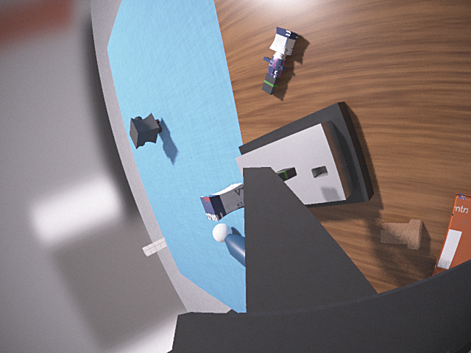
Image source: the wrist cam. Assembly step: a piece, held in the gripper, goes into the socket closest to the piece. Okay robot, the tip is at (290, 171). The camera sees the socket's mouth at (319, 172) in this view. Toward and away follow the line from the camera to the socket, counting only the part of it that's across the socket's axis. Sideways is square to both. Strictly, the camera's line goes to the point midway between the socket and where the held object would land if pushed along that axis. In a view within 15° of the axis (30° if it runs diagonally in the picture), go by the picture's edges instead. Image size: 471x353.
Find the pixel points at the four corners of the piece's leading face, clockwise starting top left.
(284, 168), (294, 167), (297, 175), (286, 176)
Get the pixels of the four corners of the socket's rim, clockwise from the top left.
(310, 169), (325, 165), (328, 175), (313, 178)
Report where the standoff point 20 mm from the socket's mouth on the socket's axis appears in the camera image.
(301, 184)
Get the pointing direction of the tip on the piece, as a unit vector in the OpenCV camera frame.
[0.83, -0.34, 0.43]
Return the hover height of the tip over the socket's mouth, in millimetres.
19.3 mm
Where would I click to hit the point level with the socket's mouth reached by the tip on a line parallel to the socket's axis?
(308, 161)
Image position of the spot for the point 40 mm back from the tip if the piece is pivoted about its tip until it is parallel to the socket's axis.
(234, 202)
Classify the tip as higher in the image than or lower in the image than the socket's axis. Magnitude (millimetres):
higher, 8.4 mm
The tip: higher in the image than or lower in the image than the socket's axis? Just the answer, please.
higher
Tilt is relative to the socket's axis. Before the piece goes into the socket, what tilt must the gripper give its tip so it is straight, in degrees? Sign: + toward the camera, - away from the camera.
-9°
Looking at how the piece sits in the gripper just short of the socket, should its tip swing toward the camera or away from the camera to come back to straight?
Its tip should swing 9° away from the camera.
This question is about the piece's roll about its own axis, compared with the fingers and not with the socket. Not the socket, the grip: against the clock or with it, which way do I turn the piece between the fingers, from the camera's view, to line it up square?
with
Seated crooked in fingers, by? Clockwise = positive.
-28°
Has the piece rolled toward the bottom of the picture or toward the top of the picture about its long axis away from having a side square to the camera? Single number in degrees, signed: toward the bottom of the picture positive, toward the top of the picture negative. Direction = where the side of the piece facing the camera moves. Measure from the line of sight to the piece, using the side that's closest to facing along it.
10
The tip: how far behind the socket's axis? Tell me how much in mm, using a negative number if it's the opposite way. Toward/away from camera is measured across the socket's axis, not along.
2.9
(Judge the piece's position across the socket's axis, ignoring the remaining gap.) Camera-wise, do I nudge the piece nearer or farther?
nearer
